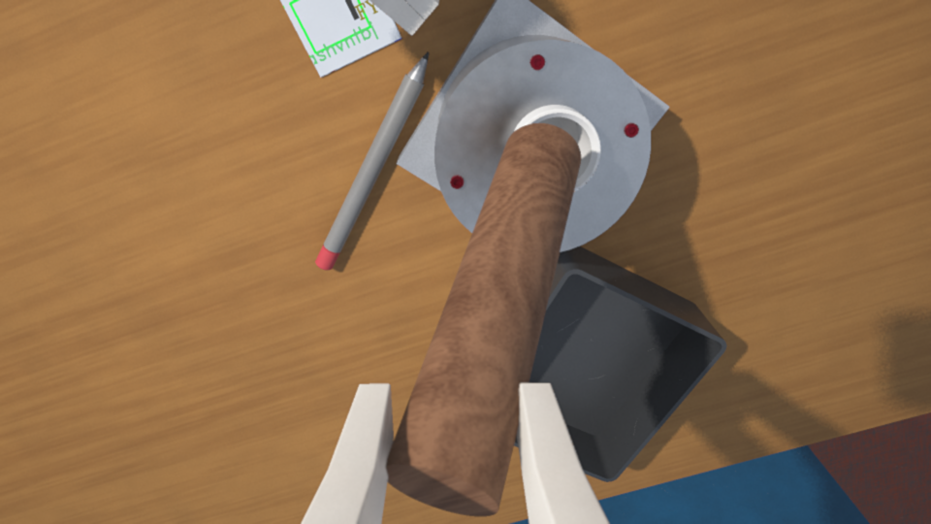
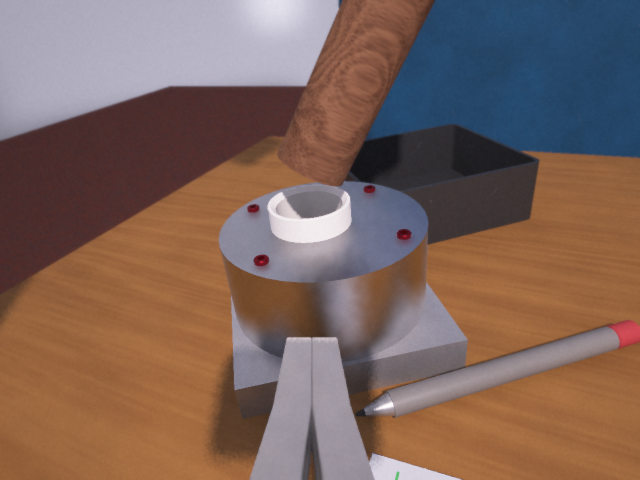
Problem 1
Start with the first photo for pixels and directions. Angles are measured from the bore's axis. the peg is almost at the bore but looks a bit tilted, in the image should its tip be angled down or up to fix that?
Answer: its tip should be angled down.
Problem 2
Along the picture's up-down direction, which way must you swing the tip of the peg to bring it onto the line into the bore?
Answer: Downward
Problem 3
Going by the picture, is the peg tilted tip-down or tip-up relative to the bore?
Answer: tip-up
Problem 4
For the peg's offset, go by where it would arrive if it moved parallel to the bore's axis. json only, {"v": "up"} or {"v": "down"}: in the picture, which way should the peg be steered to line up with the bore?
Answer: {"v": "down"}
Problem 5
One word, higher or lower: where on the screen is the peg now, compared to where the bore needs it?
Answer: higher
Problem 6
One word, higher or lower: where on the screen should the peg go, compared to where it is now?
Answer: lower
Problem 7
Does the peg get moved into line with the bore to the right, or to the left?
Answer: right
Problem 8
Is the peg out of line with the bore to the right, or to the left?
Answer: left
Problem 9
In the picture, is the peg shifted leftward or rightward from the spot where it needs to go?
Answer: It's shifted leftward.
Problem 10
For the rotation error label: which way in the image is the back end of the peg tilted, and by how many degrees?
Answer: Left, 17°
